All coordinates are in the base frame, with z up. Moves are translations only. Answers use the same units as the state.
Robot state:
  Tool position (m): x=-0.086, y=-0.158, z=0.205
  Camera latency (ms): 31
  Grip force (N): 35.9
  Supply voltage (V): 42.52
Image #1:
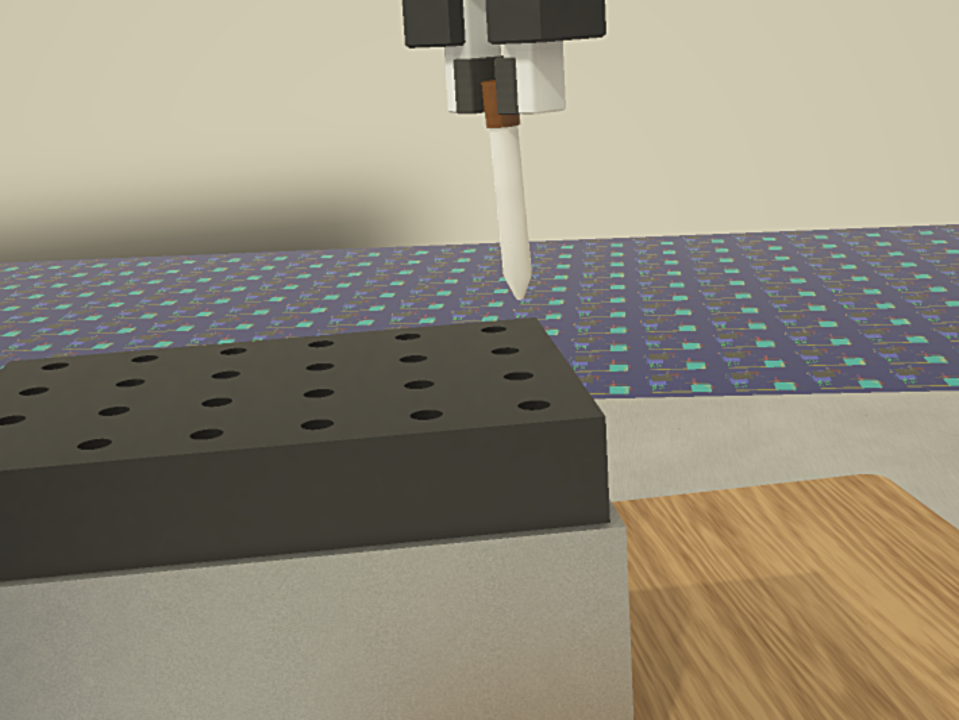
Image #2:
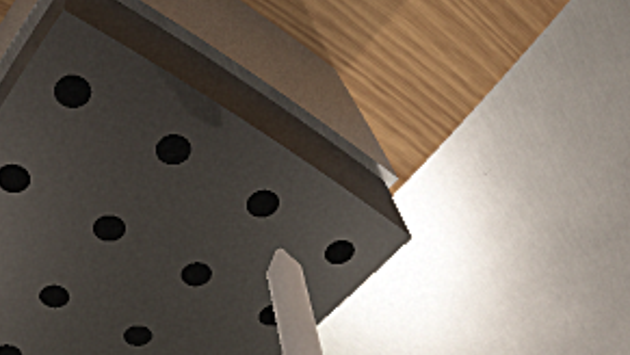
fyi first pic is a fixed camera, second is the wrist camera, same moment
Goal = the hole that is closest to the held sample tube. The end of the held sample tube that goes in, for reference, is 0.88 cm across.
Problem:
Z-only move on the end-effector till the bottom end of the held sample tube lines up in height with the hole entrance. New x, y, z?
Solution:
x=-0.086, y=-0.158, z=0.180

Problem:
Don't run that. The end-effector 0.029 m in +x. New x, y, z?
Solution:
x=-0.057, y=-0.158, z=0.205
